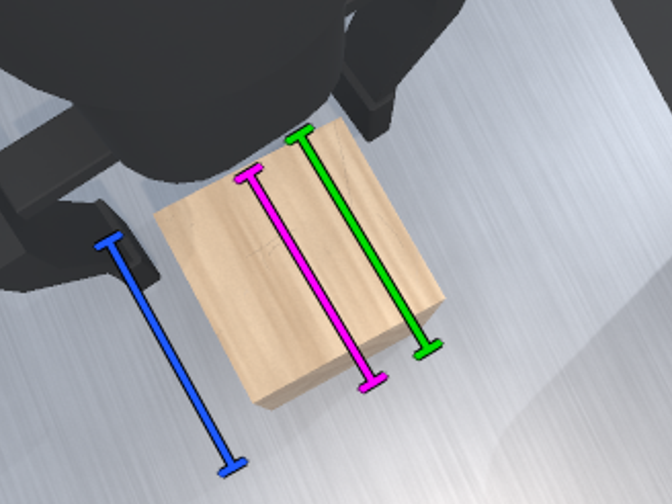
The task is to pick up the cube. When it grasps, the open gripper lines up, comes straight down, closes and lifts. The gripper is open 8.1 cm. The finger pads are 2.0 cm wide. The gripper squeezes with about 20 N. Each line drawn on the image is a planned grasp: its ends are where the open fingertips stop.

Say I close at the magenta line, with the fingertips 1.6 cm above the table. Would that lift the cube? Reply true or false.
true
